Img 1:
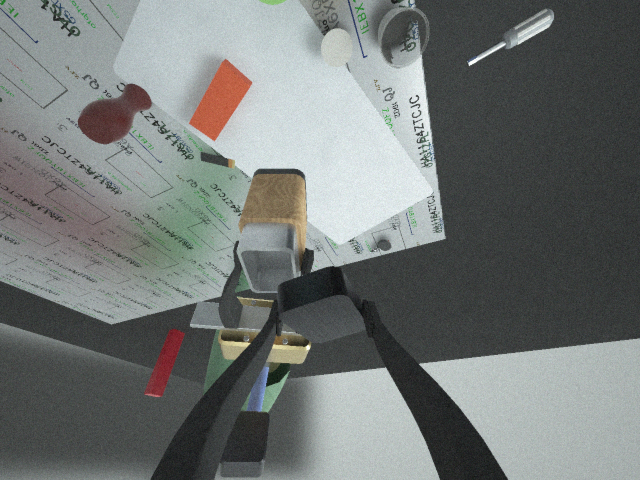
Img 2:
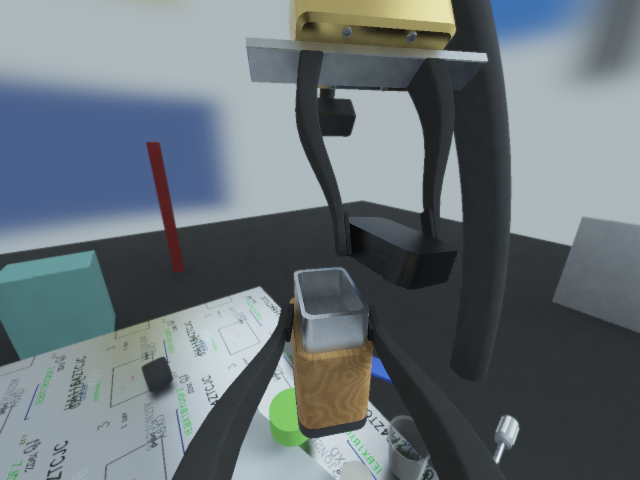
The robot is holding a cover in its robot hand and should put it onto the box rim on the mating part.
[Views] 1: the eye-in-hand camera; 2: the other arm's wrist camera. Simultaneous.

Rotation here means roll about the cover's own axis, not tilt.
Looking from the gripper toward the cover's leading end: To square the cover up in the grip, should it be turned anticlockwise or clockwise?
clockwise

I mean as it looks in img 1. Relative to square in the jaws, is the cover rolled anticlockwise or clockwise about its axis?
anticlockwise

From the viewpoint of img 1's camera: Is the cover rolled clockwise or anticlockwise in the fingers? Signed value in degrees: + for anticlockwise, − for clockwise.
22

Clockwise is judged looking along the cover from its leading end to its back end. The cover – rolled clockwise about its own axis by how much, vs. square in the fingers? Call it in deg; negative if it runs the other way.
22
